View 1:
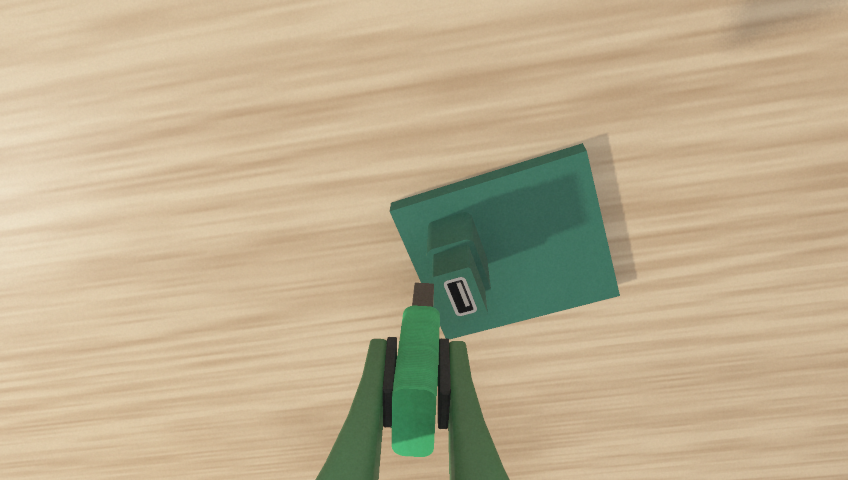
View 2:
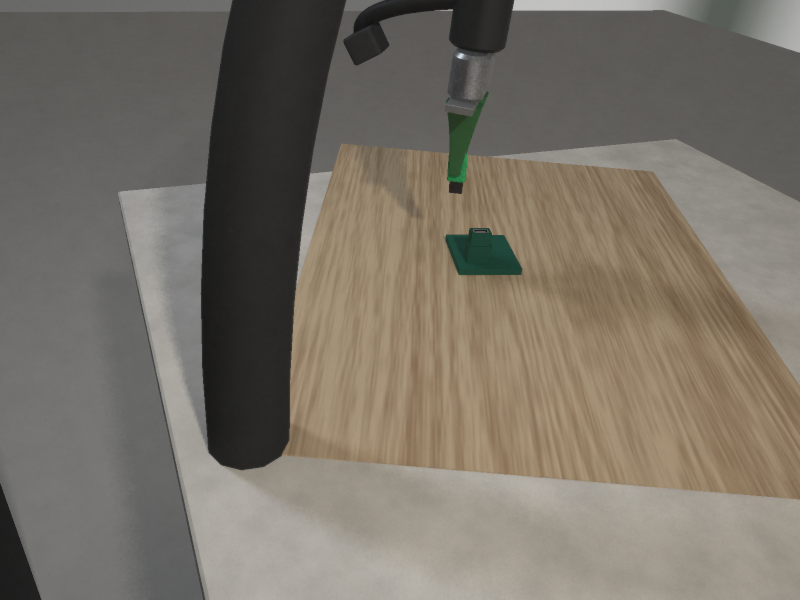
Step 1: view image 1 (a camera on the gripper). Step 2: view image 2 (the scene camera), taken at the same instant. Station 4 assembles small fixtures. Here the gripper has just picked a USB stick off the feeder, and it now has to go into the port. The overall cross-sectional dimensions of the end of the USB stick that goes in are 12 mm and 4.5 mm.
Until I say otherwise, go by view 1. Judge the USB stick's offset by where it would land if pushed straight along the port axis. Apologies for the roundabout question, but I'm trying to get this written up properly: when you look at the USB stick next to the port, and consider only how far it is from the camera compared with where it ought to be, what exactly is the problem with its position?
It's too close to the camera

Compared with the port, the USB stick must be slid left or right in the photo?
Right

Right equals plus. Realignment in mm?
10 mm

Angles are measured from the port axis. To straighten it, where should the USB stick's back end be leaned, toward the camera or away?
It should be leaned away from the camera.

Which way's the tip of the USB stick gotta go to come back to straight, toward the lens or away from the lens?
Toward

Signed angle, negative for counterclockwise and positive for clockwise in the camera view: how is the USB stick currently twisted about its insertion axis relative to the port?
21°
